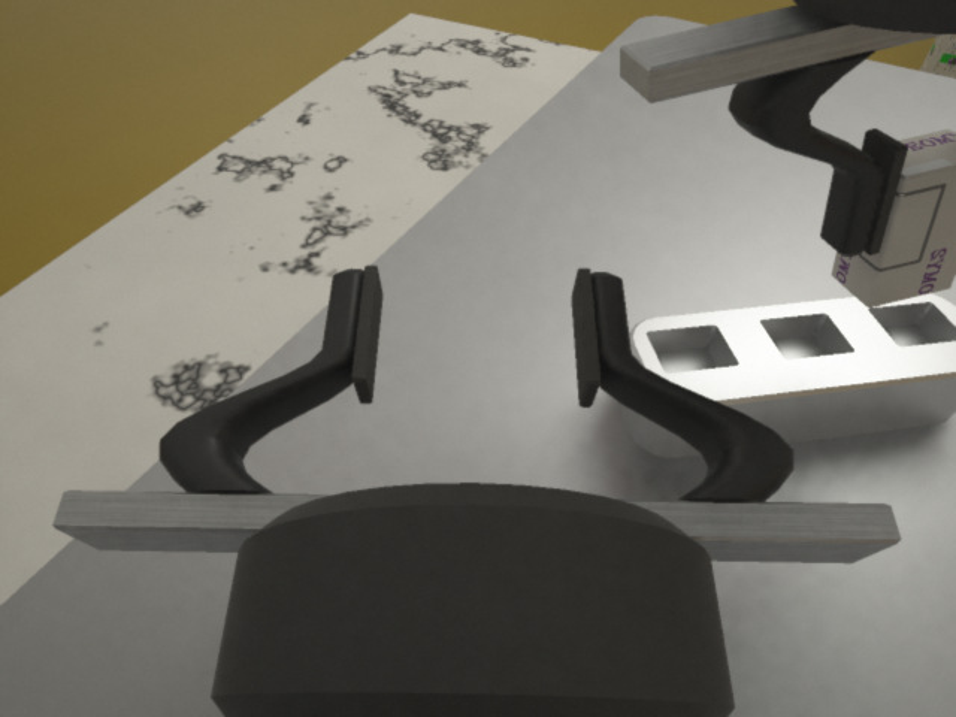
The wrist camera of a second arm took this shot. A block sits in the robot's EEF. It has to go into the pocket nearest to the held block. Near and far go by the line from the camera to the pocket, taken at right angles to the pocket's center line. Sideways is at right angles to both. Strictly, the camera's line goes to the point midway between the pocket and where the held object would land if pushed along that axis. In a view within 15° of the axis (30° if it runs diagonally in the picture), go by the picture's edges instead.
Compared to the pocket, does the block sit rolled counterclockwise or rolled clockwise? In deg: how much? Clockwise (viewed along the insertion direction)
1.0 degrees counterclockwise
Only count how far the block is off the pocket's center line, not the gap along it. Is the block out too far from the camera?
No
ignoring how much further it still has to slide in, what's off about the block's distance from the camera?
it's too close
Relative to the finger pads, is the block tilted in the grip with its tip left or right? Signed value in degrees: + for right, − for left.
0.0
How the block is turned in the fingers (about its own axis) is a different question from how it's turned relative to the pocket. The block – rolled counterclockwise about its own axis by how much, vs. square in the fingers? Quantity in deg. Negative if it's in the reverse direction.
0.0
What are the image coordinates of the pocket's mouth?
[806, 335]
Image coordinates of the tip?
[888, 282]
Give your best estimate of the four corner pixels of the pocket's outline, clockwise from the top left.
[757, 319], [826, 312], [857, 352], [784, 360]
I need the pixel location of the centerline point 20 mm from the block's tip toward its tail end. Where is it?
[910, 207]
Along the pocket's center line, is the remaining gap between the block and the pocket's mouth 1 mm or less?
No
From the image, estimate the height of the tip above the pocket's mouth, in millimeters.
25.9
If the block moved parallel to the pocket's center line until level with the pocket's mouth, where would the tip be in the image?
[841, 356]
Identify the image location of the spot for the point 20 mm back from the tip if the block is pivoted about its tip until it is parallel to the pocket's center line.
[933, 211]
